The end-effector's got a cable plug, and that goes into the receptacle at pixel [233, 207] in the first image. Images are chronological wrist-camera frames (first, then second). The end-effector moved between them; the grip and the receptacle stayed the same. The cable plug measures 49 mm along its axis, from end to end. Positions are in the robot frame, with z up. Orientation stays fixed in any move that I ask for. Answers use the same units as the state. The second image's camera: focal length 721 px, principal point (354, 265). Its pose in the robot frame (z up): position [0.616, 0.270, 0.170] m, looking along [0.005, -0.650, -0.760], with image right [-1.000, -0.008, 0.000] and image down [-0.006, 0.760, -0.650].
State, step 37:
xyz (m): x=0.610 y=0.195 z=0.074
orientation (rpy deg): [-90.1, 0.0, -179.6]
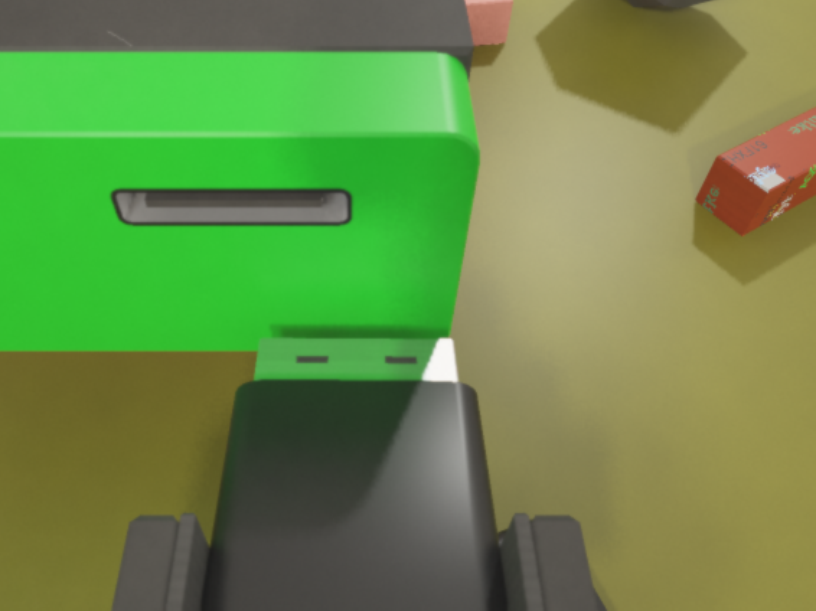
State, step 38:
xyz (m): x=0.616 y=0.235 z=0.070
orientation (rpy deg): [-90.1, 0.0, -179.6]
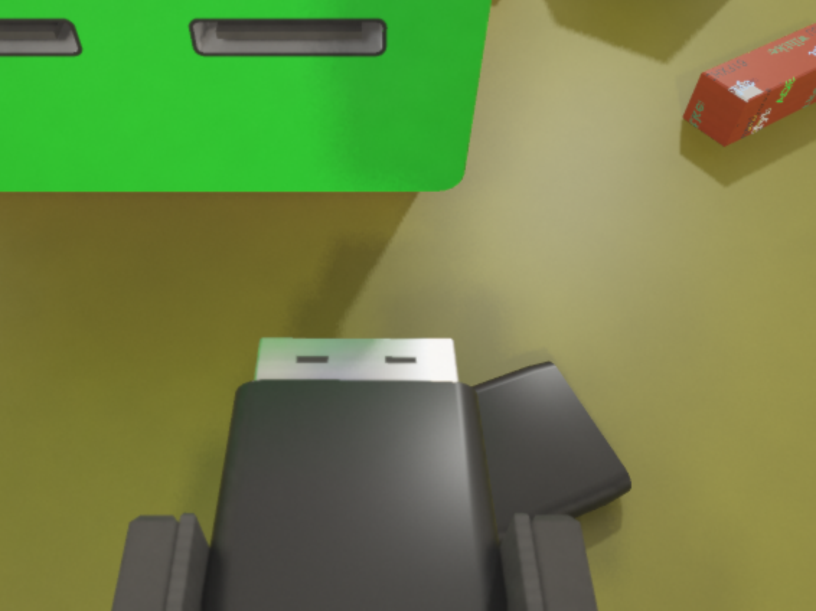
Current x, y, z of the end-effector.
x=0.616 y=0.235 z=0.070
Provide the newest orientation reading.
[-90.1, 0.0, -179.6]
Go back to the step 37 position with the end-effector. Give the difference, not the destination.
x=-0.006 y=-0.040 z=0.004
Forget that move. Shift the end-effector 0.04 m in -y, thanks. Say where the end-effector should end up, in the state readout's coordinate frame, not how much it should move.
x=0.616 y=0.195 z=0.070
